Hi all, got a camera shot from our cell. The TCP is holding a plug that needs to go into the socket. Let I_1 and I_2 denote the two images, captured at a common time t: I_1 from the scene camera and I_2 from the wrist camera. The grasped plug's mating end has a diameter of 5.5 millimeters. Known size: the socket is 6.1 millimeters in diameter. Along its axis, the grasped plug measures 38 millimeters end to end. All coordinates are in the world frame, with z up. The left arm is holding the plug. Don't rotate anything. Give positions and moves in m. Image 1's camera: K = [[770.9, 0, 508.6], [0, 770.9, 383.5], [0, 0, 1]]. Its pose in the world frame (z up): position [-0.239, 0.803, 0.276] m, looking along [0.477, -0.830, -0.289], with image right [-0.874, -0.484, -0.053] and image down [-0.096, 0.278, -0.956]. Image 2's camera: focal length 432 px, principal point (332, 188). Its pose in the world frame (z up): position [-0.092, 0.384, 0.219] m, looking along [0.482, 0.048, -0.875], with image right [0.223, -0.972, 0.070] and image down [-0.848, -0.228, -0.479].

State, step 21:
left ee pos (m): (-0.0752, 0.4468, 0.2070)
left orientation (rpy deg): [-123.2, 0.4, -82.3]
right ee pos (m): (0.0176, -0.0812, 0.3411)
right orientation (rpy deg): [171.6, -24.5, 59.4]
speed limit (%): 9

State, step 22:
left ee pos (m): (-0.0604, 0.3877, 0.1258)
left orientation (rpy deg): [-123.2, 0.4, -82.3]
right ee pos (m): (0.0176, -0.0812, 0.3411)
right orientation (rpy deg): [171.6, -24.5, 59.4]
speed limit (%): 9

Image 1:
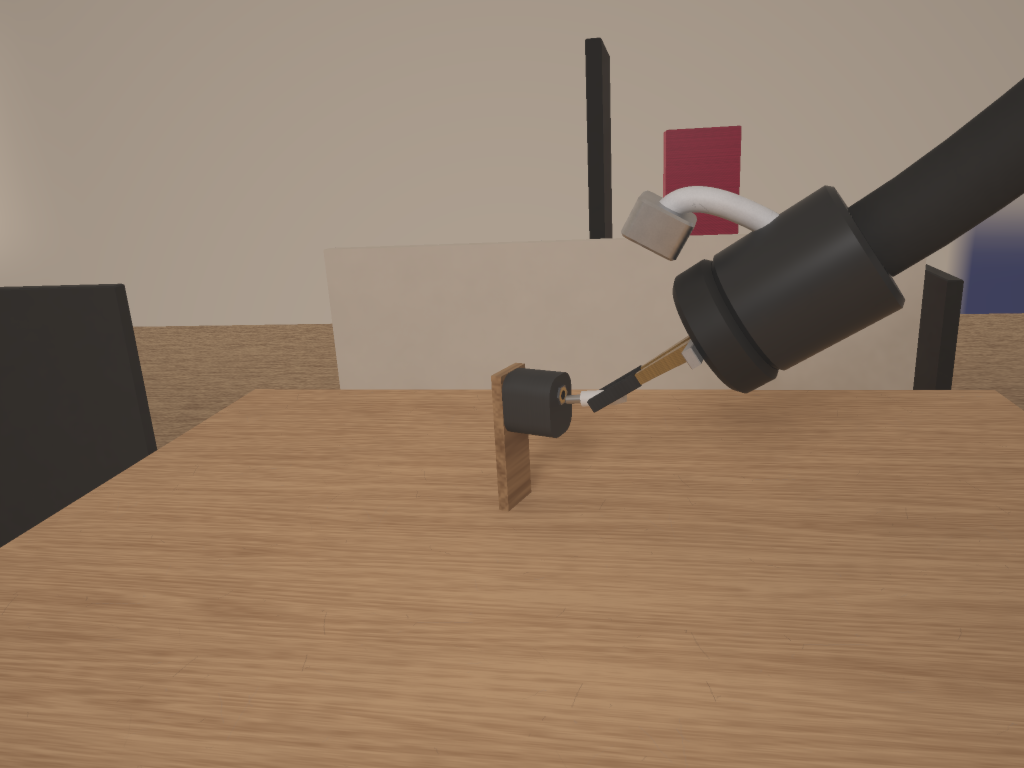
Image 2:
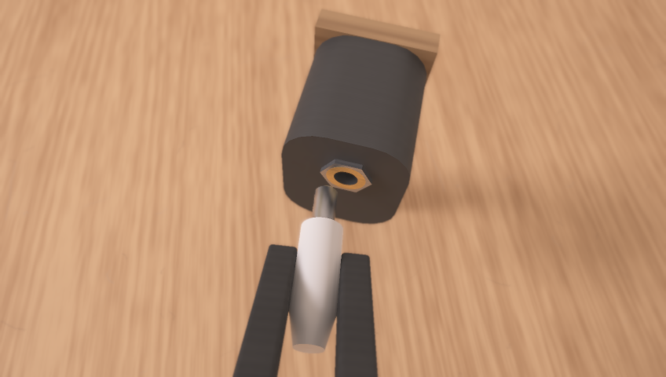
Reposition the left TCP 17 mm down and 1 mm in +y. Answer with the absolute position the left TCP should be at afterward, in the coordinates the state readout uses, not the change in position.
(-0.0604, 0.3887, 0.1088)

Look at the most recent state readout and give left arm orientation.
[-123.2, 0.4, -82.3]
